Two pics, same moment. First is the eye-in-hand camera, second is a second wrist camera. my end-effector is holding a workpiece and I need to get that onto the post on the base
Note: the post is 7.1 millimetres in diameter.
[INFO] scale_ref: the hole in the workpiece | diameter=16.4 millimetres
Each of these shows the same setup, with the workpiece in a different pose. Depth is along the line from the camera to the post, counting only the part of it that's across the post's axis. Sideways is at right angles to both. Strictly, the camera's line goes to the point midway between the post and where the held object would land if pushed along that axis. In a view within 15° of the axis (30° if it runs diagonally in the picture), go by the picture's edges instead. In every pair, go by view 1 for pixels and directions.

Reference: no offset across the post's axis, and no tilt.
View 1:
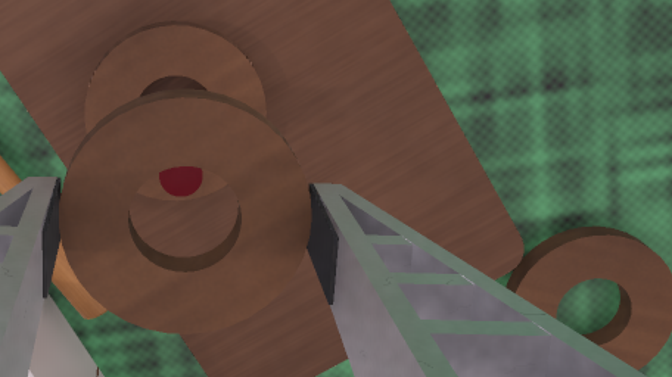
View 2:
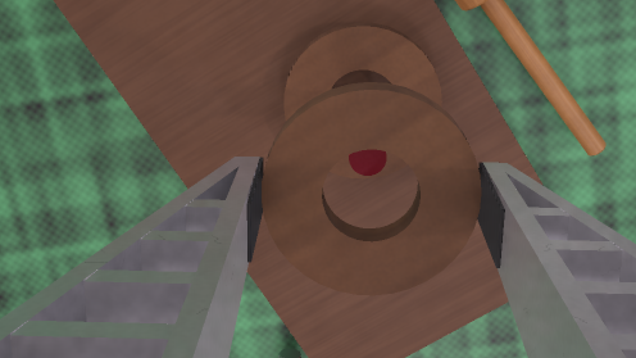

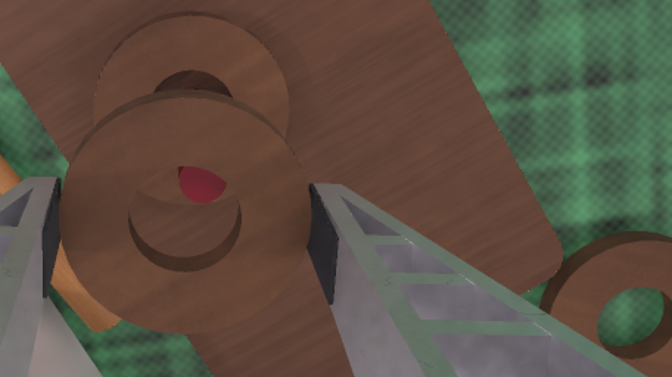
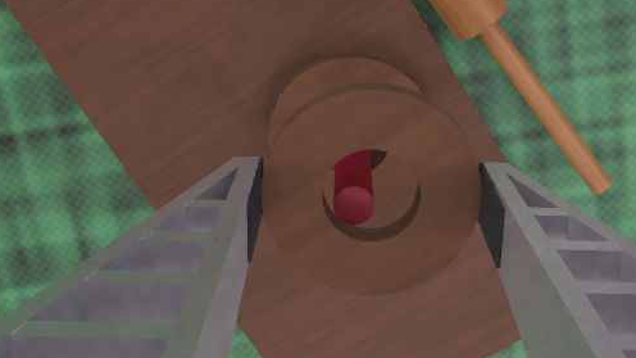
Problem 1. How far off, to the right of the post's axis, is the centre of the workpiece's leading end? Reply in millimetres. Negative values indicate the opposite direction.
-3
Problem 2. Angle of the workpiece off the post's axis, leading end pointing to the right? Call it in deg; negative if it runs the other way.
0
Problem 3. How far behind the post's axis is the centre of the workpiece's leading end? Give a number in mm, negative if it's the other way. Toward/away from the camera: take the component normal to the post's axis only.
4
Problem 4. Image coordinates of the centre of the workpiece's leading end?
(183, 206)
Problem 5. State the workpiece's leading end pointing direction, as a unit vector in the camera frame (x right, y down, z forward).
[0.00, -0.27, 0.96]

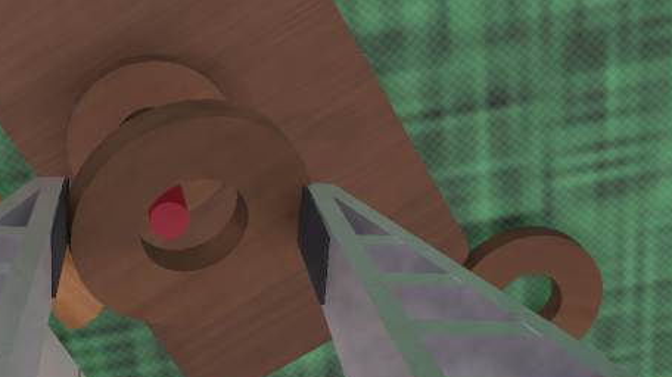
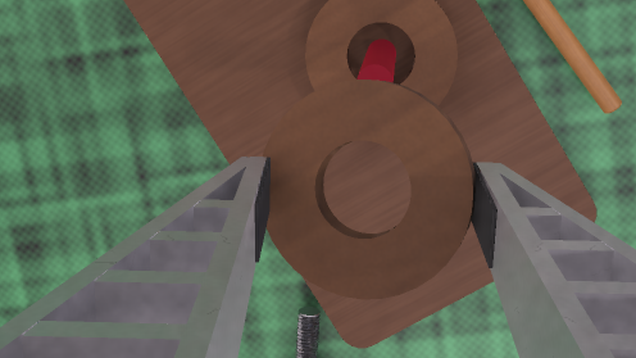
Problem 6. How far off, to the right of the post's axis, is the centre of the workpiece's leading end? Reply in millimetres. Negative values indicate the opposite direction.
3
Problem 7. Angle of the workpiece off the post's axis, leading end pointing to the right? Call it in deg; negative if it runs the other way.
-7
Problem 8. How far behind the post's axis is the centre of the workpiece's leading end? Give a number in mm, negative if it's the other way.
-14
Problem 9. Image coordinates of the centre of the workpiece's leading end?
(185, 205)
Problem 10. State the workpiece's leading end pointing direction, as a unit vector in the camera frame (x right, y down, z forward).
[-0.25, -0.49, 0.84]

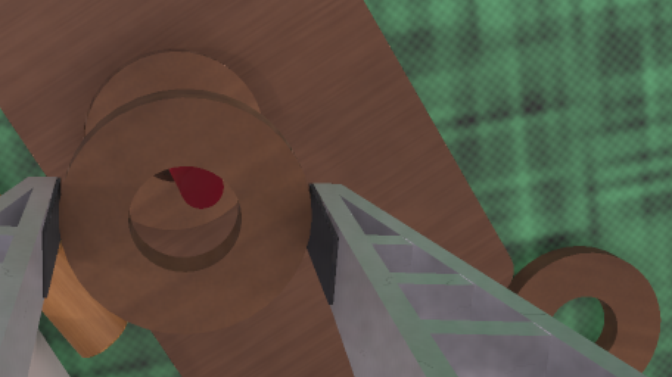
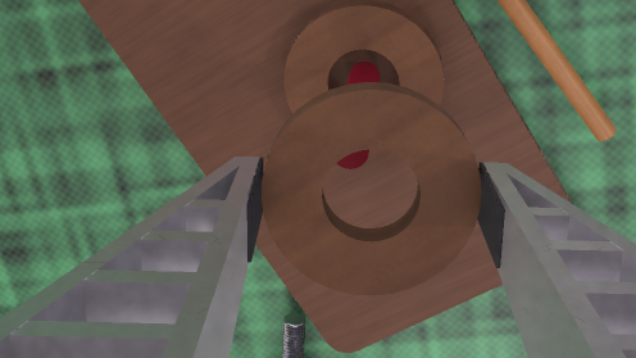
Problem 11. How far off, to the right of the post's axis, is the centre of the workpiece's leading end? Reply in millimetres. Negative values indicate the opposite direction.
-4
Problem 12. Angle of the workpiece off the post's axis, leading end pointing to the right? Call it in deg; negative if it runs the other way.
7
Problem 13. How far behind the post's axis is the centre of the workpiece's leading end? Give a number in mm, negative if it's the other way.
-2
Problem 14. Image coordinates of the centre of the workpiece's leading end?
(183, 206)
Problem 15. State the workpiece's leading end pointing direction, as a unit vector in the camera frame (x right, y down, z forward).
[0.00, -0.27, 0.96]

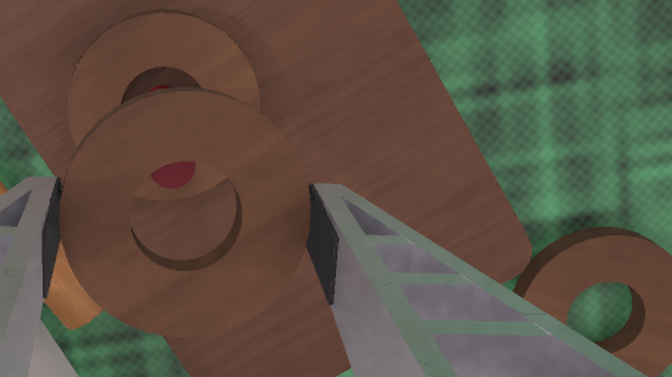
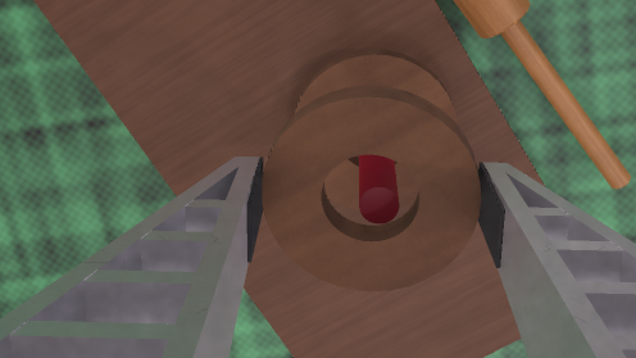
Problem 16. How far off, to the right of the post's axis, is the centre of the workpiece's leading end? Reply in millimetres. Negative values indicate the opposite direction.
1
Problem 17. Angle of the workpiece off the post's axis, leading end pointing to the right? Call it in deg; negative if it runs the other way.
-4
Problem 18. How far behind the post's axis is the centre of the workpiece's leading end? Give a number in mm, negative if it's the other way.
6
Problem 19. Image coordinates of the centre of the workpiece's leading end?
(182, 207)
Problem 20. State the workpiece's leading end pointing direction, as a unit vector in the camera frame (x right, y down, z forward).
[-0.07, -0.15, 0.99]

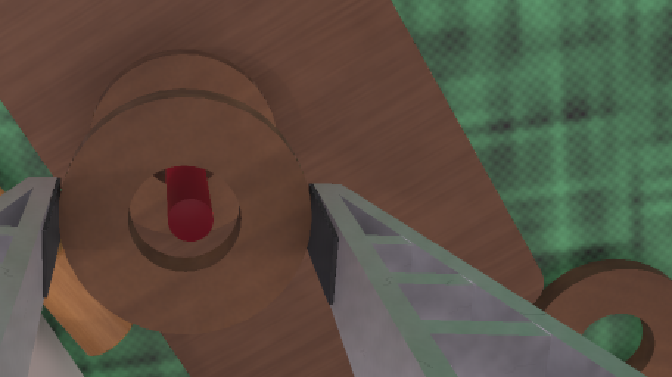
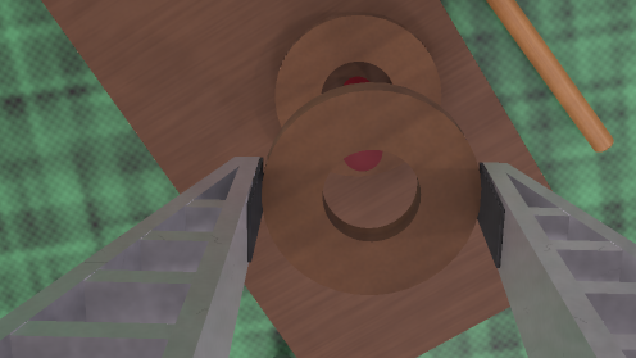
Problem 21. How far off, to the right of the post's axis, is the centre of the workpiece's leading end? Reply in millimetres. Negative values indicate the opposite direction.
-1
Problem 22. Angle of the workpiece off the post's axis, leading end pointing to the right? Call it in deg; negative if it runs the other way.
1
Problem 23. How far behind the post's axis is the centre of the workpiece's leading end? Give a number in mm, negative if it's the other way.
-4
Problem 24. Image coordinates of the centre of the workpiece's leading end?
(184, 206)
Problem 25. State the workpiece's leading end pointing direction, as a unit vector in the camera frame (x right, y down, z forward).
[0.03, -0.26, 0.97]
